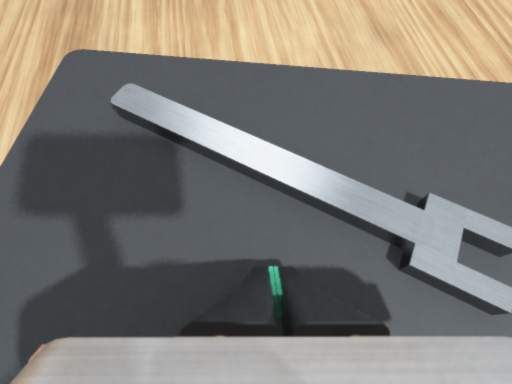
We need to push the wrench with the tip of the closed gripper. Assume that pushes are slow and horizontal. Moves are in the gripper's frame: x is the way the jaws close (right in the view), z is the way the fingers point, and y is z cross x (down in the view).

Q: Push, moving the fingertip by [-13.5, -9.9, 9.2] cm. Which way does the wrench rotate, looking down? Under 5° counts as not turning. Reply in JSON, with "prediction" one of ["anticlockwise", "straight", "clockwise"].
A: {"prediction": "straight"}
